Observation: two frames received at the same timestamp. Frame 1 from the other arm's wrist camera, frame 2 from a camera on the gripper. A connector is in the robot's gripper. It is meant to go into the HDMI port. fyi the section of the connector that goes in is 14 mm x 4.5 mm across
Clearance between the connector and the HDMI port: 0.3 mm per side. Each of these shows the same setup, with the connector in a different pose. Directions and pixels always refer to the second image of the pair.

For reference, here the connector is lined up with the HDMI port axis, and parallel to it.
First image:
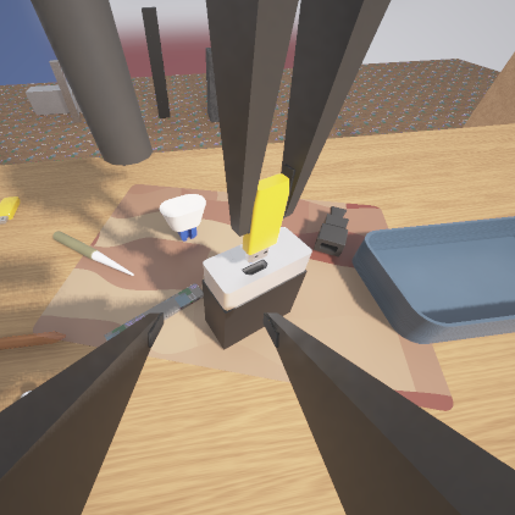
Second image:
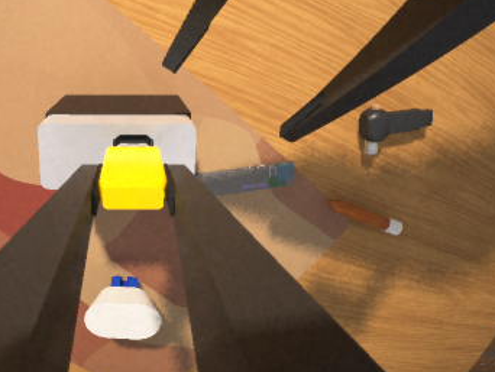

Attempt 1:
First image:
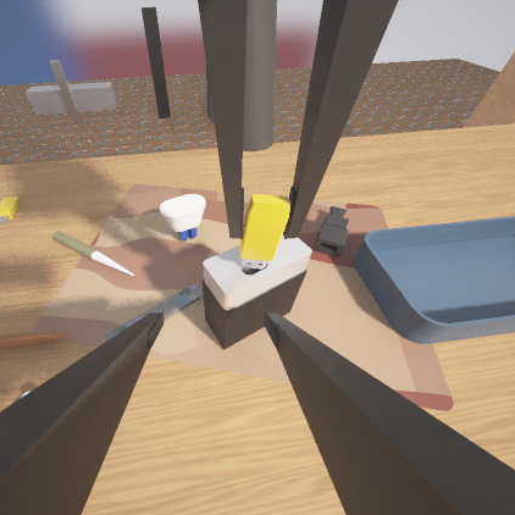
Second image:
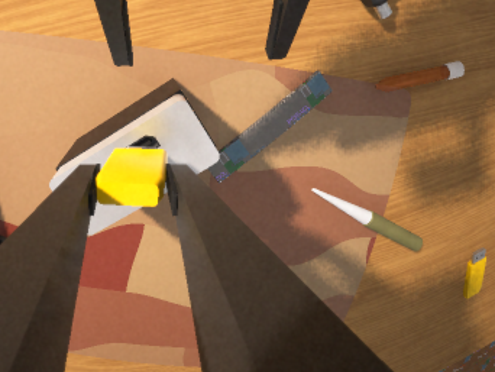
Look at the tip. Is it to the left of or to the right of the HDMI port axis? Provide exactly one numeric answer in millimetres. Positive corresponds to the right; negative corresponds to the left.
+2
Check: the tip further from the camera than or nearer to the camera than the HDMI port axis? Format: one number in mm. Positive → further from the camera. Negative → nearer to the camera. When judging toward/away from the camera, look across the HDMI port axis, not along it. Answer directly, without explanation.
0
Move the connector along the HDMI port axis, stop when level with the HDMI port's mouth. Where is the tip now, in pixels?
(142, 151)

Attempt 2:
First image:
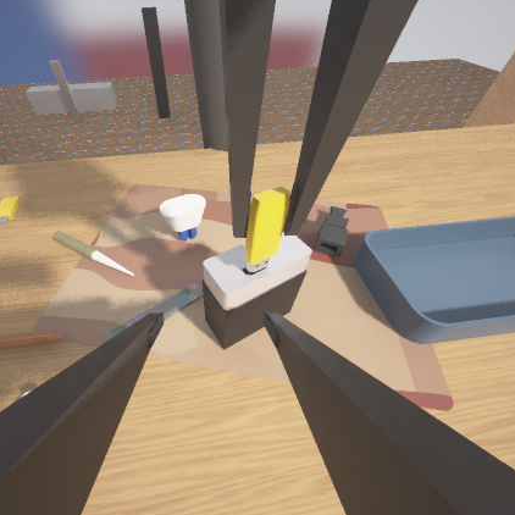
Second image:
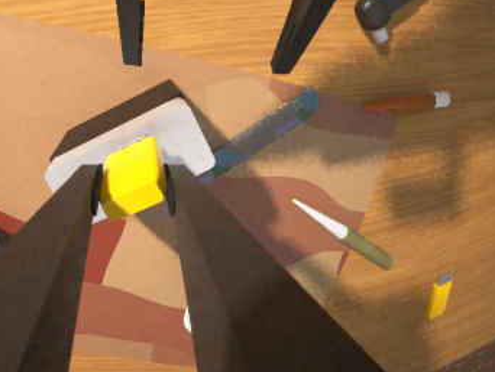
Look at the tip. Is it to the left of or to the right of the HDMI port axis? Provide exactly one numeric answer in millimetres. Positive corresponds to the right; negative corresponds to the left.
-1
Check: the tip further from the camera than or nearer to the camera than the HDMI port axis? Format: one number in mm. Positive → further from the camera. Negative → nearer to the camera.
-2
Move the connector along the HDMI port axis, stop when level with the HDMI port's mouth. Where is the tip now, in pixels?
(134, 143)
